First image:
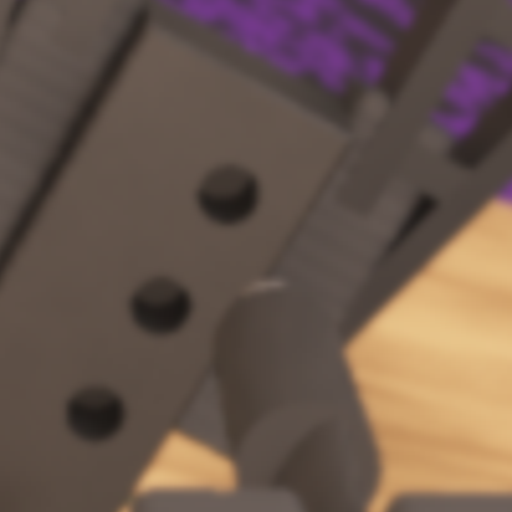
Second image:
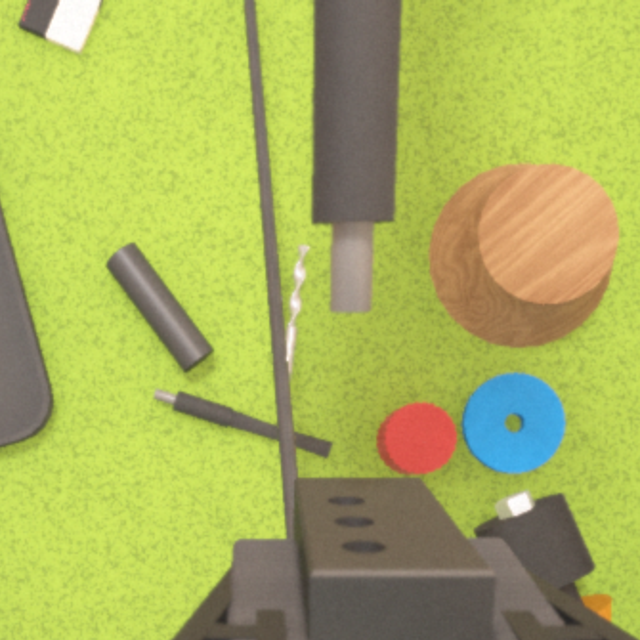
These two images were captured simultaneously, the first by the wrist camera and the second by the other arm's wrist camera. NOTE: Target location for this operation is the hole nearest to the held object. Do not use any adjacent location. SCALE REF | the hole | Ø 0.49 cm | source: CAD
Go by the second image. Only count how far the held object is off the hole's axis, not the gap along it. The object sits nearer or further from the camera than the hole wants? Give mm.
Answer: Further, 0.9 mm.

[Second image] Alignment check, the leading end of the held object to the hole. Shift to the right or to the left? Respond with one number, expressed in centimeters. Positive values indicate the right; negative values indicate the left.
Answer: 0.20

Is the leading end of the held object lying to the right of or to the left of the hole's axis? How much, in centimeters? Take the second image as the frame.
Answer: Left, 0.20 cm

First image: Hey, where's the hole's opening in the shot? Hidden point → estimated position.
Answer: (228, 195)

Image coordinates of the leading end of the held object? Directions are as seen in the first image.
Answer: (265, 310)

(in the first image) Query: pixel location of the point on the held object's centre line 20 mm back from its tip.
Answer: (289, 400)

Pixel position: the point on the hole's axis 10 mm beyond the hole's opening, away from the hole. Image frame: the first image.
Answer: (236, 226)

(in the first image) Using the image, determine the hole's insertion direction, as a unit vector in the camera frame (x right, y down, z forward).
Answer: [0.06, -0.35, 0.94]

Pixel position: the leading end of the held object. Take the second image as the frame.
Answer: (350, 311)

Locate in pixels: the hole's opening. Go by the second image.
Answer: (363, 546)

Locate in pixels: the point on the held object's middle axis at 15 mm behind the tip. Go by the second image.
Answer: (354, 160)

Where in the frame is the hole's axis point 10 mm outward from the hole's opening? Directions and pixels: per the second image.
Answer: (365, 459)

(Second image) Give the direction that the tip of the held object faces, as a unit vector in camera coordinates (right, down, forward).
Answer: [0.02, 0.96, 0.27]

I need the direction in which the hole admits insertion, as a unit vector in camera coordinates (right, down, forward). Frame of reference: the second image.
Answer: [0.02, 0.96, 0.27]

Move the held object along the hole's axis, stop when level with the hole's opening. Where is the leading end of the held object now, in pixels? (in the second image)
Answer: (345, 543)

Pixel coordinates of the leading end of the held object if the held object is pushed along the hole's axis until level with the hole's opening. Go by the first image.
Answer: (241, 218)

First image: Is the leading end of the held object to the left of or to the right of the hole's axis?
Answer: Right

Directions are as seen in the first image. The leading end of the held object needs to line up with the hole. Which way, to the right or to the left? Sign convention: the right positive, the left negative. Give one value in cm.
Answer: -0.11
